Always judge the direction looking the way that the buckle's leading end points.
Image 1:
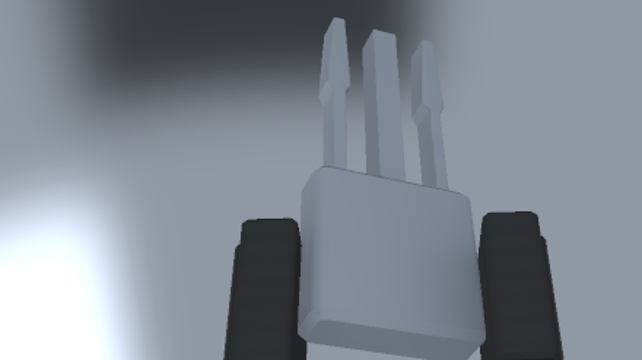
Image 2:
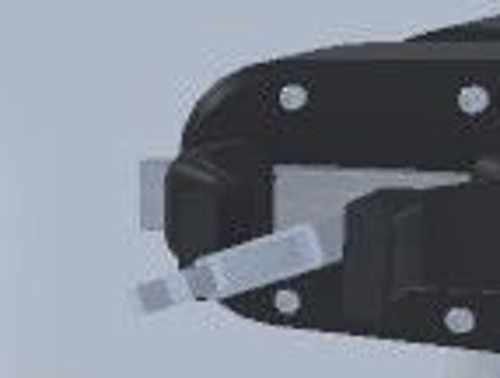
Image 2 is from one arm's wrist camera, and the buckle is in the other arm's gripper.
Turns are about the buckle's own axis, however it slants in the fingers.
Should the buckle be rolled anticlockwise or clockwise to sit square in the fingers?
Anticlockwise
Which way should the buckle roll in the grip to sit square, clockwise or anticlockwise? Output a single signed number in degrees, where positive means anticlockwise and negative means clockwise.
23
